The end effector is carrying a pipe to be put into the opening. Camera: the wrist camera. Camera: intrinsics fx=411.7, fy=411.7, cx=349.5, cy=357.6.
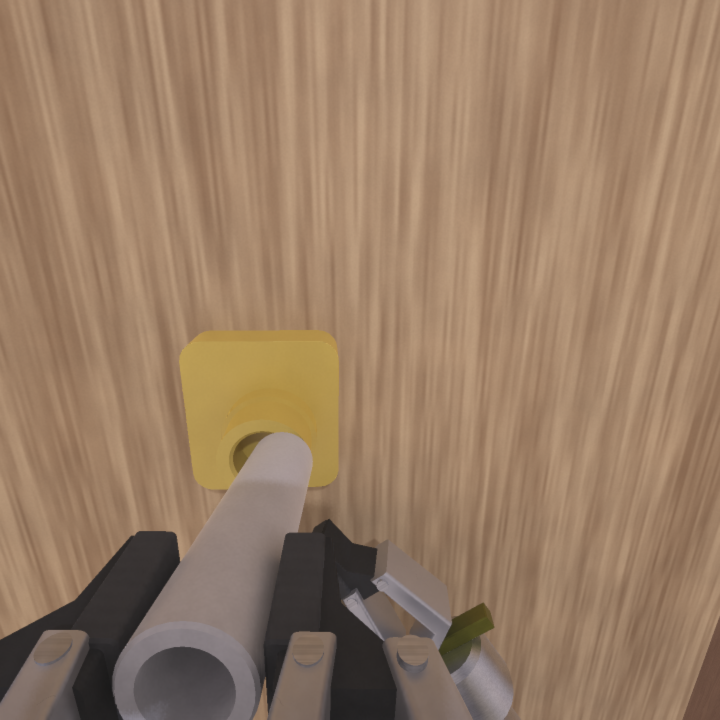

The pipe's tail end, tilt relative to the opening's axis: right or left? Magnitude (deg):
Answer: left, 6°

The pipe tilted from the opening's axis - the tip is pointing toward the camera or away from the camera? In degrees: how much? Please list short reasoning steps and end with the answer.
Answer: If it were straight, the pipe would be seen about 33° from end-on
It's seen about 23° from end-on
Its tail end leans 33 - 23 = 10° toward the camera, so its tip points away from the camera
Answer: away, 10°

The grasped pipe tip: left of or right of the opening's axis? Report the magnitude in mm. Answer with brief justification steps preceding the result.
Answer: Tip at (282,461), opening at (263,461)
Gap along the axis ≈ 2.4 mm
Pushed straight in, it lands at (283,457)
Its miss has a component of 18.3 px right
Scale that way ≈ 2.72 px/mm
Offset = 18.3 / 2.72 = 6.7 mm
Answer: right, 6.7 mm

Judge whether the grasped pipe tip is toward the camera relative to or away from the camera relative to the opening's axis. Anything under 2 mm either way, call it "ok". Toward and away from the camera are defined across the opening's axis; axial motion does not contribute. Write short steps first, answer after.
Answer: Tip at (282,461), opening at (263,461)
Gap along the axis ≈ 2.4 mm
Pushed straight in, it lands at (283,457)
Its miss has a component of 7.0 px toward the camera
Scale that way ≈ 2.36 px/mm
Offset = 7.0 / 2.36 = 3.0 mm
Answer: toward

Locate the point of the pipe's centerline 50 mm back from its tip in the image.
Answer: (250,538)

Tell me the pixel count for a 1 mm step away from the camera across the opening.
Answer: 2.4

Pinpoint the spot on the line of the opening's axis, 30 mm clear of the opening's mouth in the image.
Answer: (250,516)

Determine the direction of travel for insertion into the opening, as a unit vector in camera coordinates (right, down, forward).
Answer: [-0.06, -0.31, 0.95]

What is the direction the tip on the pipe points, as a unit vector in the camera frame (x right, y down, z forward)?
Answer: [0.00, -0.13, 0.99]

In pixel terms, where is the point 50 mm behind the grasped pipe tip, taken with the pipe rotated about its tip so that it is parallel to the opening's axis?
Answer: (263,571)
